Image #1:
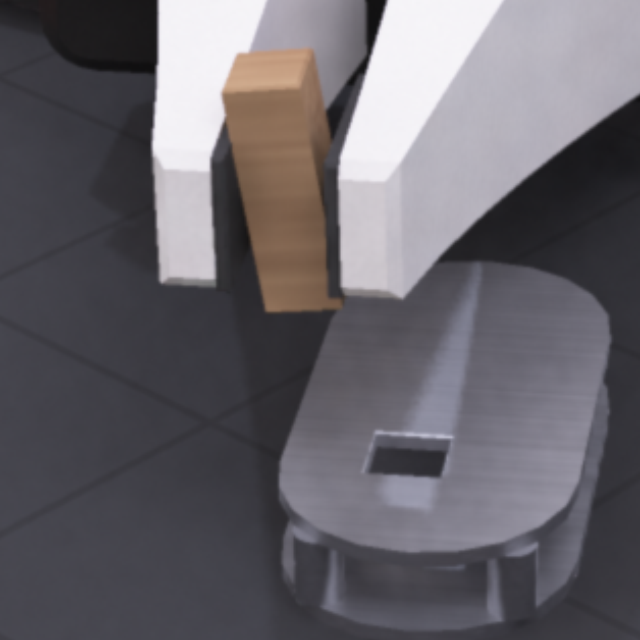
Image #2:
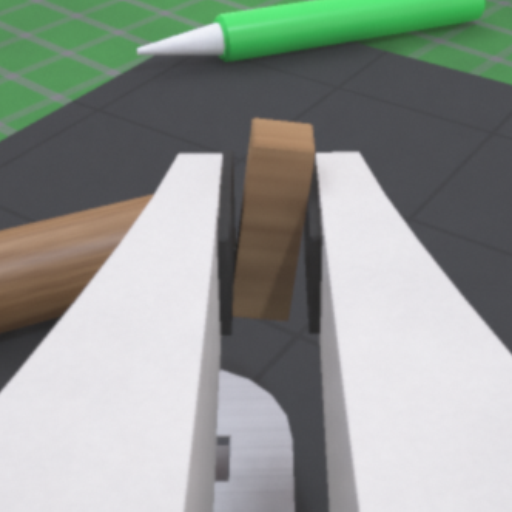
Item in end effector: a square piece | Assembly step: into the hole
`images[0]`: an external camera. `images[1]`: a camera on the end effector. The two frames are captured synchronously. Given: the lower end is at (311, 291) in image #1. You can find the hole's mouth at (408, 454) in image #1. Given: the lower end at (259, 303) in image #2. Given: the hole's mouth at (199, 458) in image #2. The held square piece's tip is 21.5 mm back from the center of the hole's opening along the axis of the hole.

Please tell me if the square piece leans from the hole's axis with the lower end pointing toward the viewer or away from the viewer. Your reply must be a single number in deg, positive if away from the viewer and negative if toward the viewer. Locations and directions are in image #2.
-3
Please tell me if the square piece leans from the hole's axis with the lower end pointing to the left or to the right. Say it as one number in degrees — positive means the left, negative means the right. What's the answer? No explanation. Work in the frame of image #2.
8
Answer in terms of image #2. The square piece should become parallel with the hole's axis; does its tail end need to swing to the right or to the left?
Left
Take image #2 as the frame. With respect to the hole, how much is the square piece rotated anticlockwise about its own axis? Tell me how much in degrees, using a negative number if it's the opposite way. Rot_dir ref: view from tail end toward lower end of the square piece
0
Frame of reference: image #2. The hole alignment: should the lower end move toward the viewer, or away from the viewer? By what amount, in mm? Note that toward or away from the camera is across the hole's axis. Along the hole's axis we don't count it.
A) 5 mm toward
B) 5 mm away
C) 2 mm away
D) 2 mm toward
A
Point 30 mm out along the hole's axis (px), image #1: (403, 191)
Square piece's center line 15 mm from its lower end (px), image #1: (284, 158)
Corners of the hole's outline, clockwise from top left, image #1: (376, 432), (451, 437), (440, 477), (363, 472)
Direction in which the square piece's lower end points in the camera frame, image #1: [0.13, 0.84, 0.52]
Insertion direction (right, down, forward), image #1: [-0.01, 0.88, 0.48]
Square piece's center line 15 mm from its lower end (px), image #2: (273, 203)
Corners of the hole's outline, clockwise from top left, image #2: (173, 437), (229, 436), (227, 480), (168, 482)
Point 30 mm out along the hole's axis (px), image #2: (190, 279)
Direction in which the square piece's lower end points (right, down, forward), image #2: [-0.14, 0.91, 0.39]
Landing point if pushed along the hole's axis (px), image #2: (260, 424)
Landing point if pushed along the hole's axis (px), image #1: (317, 479)
